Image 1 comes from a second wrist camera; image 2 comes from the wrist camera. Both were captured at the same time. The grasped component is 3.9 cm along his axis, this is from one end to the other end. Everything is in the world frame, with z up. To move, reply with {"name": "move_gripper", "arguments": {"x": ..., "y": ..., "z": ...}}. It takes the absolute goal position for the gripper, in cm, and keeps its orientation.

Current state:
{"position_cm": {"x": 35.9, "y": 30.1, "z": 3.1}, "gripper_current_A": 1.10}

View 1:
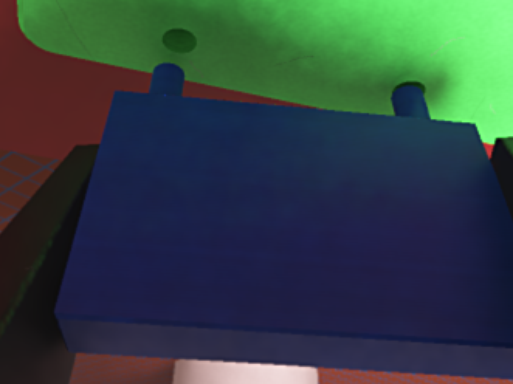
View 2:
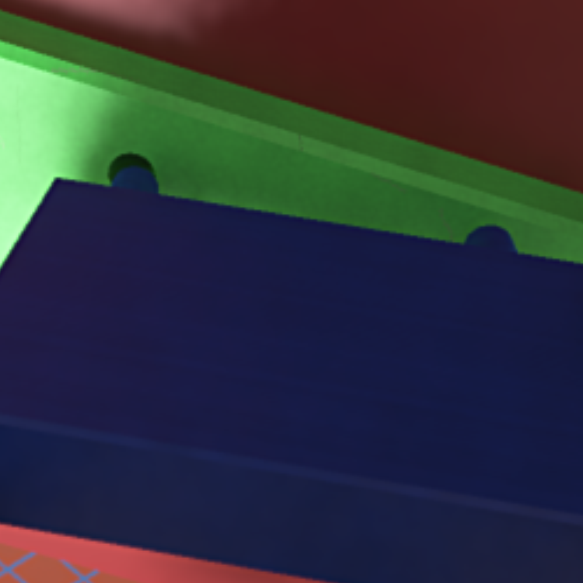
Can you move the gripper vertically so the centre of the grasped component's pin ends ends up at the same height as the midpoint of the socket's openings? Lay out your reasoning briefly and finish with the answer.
Now at {"x": 35.9, "y": 30.1, "z": 3.1}
Move by {"x": 0.0, "y": 0.0, "z": -0.1}
x: 35.9 + 0.0 = 35.9
y: 30.1 + 0.0 = 30.1
z: 3.1 - 0.1 = 3.0
So: {"name": "move_gripper", "arguments": {"x": 35.9, "y": 30.1, "z": 3.0}}
